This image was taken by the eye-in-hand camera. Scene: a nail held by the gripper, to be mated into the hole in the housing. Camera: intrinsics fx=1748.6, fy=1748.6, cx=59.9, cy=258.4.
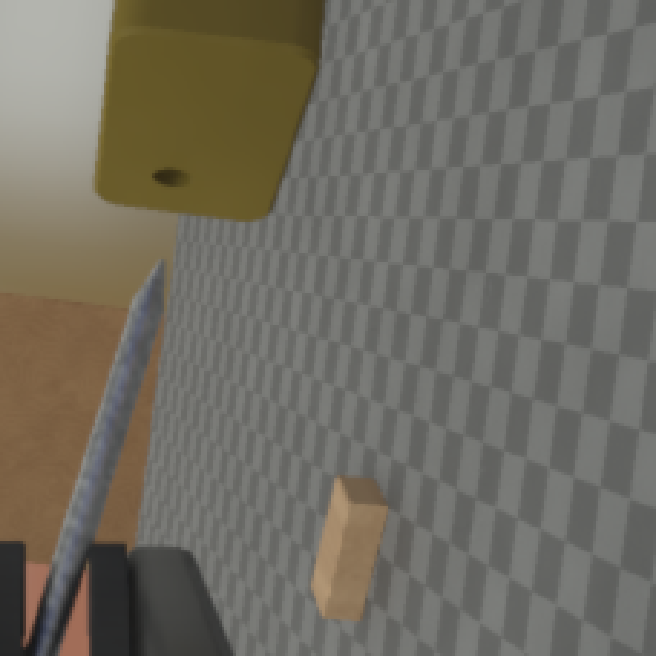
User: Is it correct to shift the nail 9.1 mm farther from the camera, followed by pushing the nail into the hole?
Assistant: Not yet. Tilt the nail's tail end 10° right and 4° closer to the camera, pivoting on its tip. Then make that move, and push it straight in.
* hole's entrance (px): (172, 178)
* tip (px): (162, 260)
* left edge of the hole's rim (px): (152, 175)
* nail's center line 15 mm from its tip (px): (97, 471)
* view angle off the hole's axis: 63°
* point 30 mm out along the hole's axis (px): (128, 576)
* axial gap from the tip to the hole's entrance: 10.7 mm
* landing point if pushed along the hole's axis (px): (178, 118)
